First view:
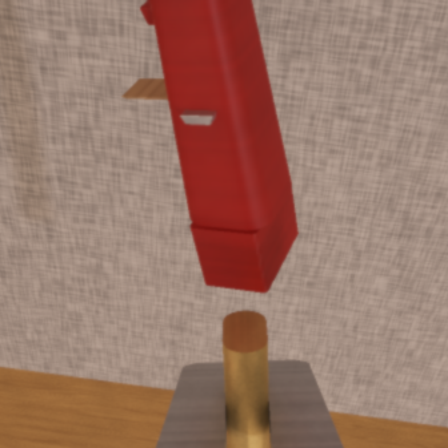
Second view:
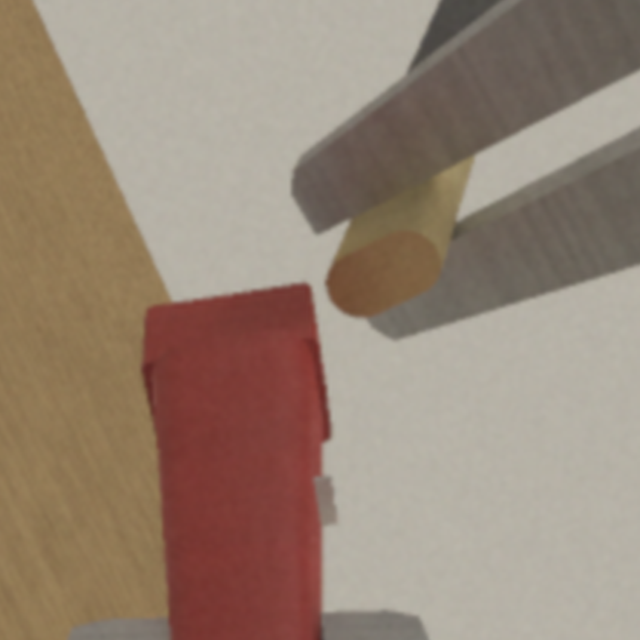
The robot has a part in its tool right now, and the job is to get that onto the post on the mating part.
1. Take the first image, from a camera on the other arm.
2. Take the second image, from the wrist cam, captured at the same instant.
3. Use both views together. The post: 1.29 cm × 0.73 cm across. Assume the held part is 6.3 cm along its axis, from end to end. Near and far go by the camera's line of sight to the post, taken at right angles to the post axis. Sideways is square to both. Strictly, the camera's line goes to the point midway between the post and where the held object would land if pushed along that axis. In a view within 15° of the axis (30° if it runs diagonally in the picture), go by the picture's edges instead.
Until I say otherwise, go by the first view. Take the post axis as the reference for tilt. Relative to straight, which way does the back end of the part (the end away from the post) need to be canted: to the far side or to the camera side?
Far side
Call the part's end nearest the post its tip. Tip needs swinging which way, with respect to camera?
Toward the camera.
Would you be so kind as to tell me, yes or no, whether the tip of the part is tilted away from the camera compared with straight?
Yes
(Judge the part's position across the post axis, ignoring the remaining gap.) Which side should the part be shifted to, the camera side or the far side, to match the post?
The camera side, 16 mm.
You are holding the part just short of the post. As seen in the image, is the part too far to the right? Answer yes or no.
Yes
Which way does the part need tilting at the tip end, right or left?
Left
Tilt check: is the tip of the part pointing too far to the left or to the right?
right
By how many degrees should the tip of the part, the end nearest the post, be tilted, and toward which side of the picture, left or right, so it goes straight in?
8.0° to the left
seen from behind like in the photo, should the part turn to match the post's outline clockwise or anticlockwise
anticlockwise
